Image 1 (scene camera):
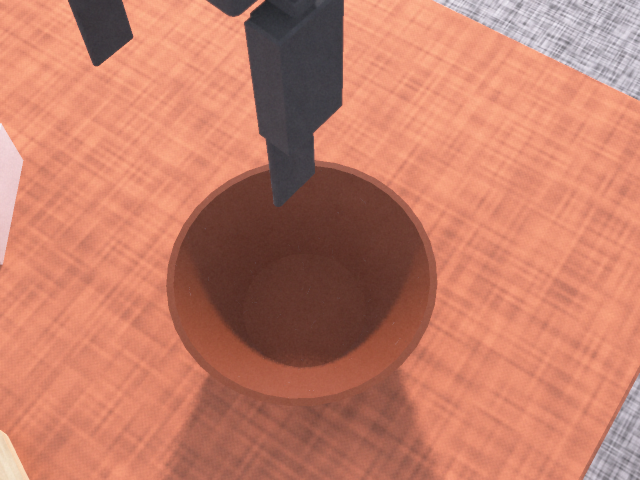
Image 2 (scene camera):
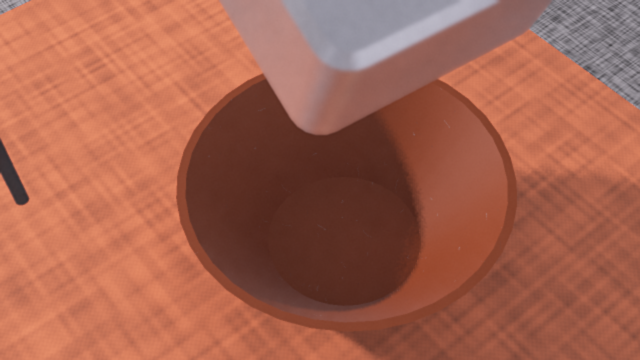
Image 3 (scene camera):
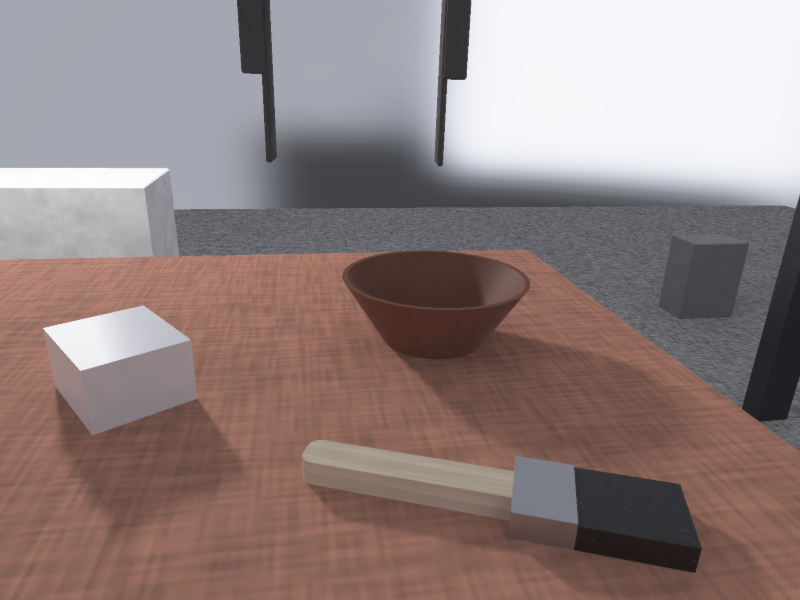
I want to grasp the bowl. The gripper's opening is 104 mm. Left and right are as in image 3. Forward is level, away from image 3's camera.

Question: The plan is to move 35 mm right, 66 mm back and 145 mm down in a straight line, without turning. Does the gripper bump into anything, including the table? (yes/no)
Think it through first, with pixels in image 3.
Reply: Path of the gripper's tip: (355, 162) to (404, 412)
Height above the table: 123 mm to -22 mm
After 99 mm, a finger hits the bowl at (472, 317).
Answer: yes
